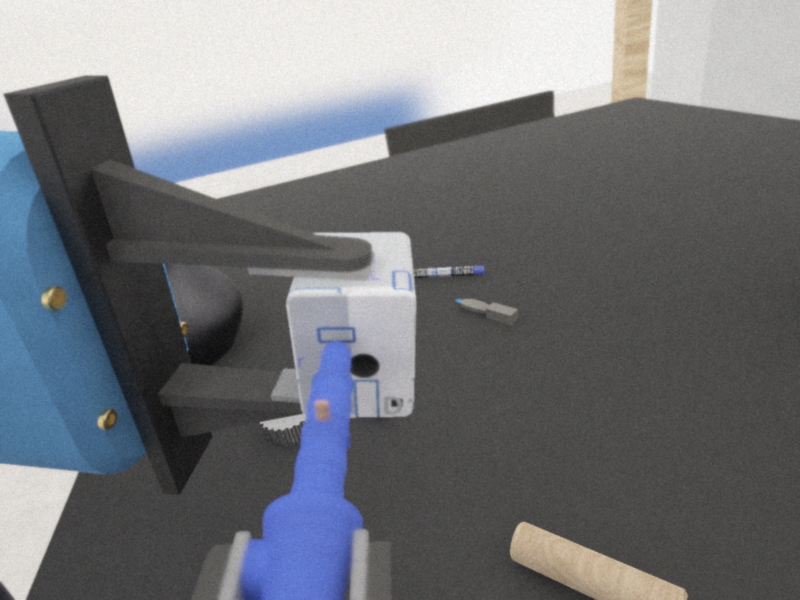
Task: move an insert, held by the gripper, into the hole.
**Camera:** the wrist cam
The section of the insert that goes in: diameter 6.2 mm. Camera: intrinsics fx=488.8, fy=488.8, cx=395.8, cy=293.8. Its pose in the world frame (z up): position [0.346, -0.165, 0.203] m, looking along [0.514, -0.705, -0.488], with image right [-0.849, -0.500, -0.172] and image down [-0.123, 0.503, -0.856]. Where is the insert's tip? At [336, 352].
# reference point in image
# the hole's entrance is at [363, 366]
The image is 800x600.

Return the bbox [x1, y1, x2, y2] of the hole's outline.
[347, 353, 379, 378]
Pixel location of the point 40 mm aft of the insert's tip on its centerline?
[312, 530]
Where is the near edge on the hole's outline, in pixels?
[365, 353]
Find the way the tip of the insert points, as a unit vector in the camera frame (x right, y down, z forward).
[-0.02, -0.53, 0.85]
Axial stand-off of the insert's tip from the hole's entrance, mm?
2 mm
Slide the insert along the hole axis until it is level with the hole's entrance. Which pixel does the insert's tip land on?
[337, 346]
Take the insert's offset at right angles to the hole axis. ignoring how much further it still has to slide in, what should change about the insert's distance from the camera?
make it farther
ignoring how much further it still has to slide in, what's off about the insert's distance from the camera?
it's too close
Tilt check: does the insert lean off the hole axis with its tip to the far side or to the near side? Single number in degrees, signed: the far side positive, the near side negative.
0
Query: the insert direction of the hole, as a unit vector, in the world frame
[0.52, -0.86, 0.04]
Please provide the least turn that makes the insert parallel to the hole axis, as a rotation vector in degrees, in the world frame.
[0, 0, 0]
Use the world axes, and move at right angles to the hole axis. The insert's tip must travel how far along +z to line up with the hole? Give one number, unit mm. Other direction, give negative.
-6
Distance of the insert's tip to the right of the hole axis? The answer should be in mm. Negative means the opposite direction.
-6
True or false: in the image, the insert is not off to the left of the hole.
False
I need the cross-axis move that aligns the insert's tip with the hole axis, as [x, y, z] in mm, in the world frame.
[-3.6, -2.5, -6.4]
